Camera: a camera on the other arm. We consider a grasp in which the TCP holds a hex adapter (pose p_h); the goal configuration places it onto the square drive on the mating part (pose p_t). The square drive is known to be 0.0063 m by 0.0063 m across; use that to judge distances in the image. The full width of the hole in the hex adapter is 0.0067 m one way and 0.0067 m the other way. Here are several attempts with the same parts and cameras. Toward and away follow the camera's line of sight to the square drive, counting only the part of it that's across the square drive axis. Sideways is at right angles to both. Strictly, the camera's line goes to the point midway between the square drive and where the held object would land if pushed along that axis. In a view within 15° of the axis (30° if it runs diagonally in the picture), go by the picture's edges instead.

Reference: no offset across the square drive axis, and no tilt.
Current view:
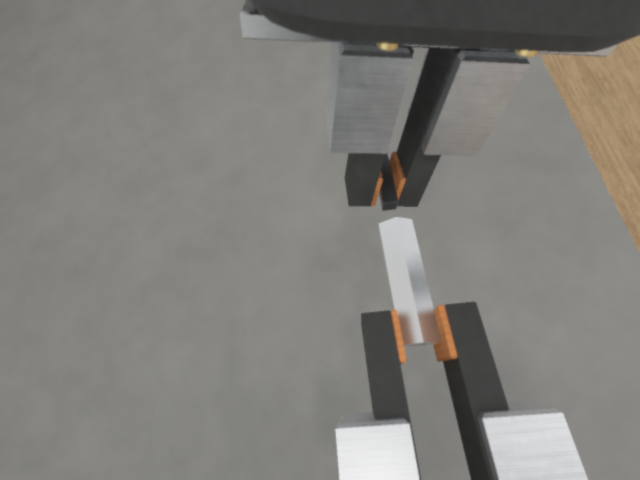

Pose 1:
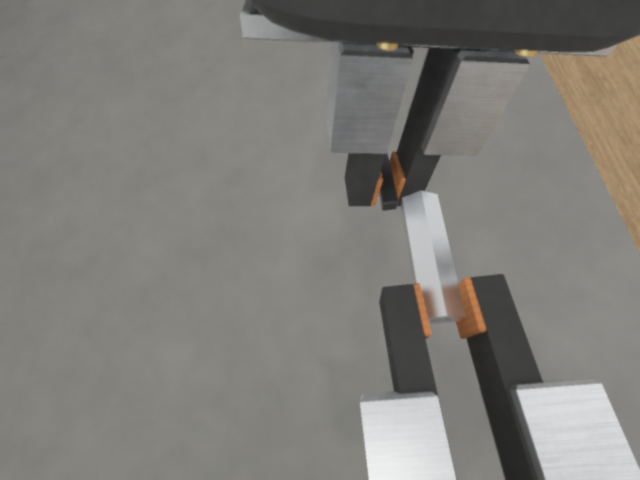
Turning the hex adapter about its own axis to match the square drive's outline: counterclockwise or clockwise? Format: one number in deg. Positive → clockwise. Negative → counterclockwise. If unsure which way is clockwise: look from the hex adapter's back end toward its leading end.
2
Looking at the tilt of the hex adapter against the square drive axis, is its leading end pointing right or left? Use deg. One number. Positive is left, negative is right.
-3
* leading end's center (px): [418, 200]

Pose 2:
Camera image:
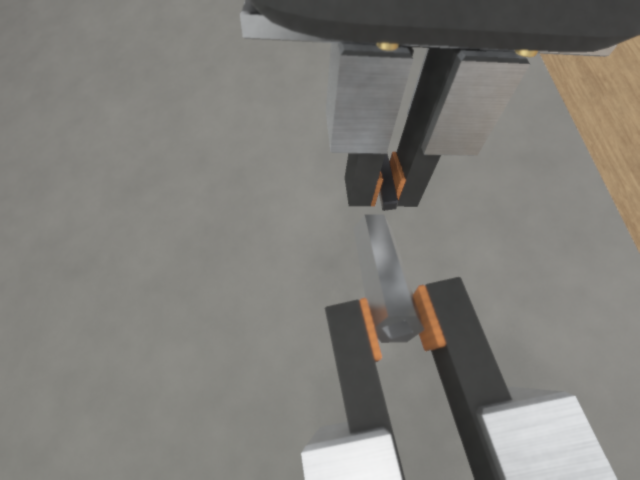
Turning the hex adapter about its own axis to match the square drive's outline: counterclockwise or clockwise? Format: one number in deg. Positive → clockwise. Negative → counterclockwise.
21
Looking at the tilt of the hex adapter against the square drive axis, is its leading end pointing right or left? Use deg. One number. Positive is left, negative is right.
4
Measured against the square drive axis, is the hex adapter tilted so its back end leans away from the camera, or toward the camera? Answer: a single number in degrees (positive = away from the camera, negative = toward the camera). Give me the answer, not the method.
-24
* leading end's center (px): [372, 227]

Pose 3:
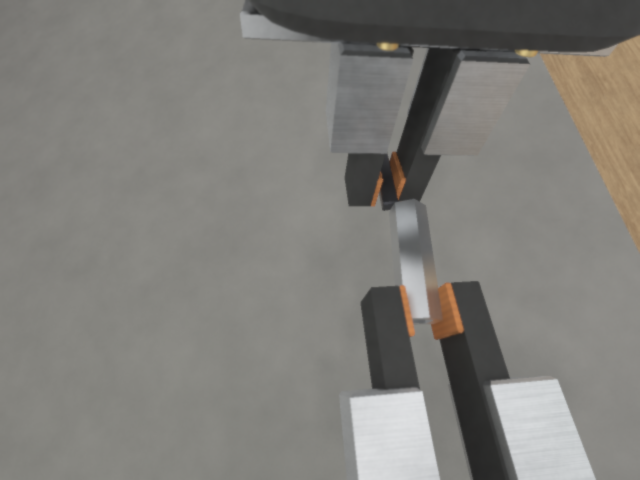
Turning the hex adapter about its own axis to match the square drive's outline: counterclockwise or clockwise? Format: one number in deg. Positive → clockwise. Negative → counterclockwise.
-14
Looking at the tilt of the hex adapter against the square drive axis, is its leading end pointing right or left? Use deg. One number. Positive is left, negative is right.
-6
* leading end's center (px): [406, 208]

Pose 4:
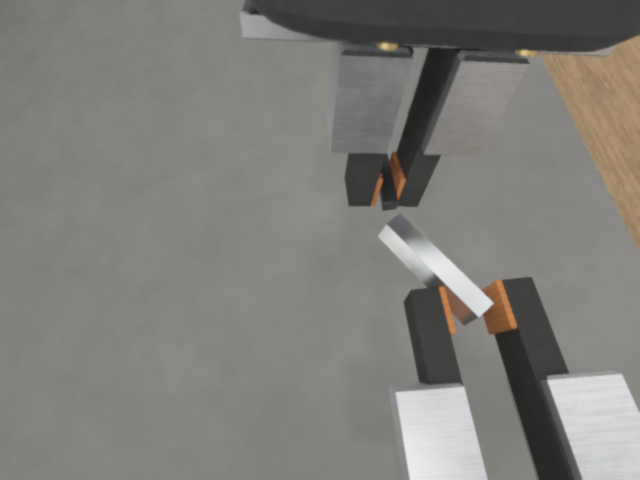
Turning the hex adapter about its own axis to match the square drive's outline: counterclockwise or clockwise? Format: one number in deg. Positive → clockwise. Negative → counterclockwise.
-31
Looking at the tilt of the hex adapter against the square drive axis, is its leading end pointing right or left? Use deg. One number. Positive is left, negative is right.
32
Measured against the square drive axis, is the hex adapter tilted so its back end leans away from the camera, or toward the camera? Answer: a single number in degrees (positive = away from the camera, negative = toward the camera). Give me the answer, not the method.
12
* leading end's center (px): [390, 225]

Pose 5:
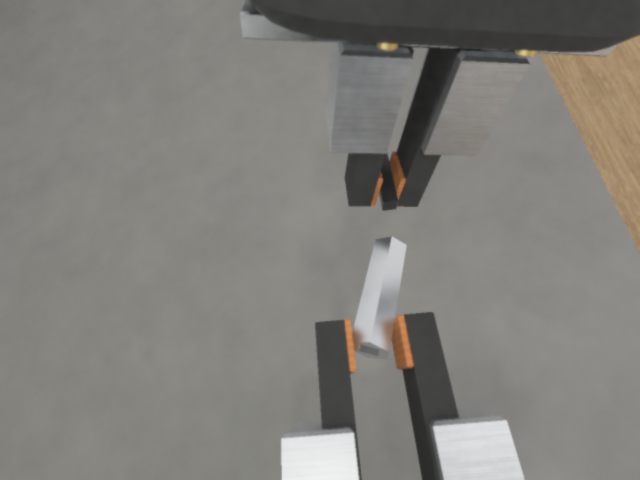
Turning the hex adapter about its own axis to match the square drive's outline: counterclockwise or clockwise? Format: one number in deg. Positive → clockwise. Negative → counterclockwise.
-2
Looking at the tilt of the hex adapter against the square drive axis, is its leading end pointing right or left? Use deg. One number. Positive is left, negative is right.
-17
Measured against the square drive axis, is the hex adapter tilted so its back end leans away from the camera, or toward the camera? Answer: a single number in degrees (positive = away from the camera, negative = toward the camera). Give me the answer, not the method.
-19
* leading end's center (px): [389, 247]

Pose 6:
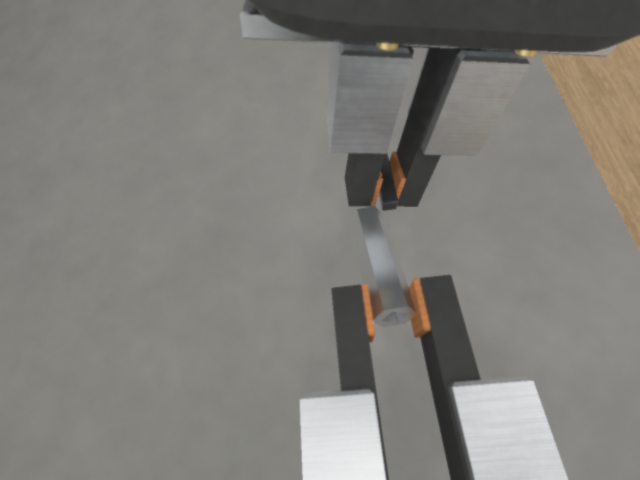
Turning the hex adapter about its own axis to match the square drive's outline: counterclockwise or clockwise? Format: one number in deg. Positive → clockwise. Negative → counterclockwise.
-30
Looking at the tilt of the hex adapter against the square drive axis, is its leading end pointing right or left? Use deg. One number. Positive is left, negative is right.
6
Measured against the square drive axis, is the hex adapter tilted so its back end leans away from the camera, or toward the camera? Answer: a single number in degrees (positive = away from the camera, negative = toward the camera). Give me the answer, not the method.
-14
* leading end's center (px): [366, 217]

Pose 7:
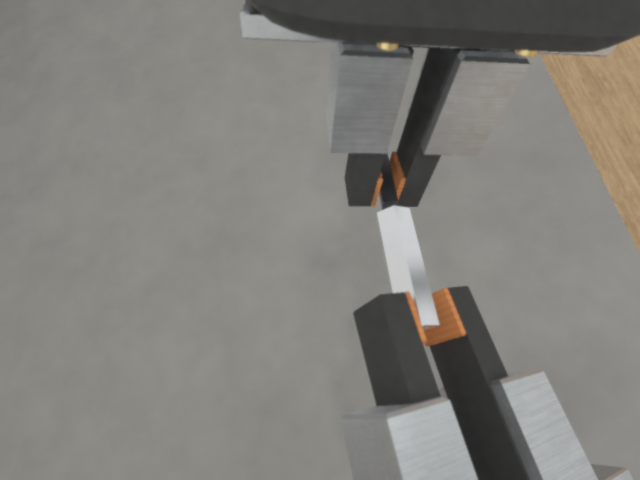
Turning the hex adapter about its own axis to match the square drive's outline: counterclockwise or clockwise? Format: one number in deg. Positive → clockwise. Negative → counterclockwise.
0
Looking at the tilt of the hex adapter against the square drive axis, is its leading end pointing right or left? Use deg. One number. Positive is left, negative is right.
1
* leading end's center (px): [392, 214]
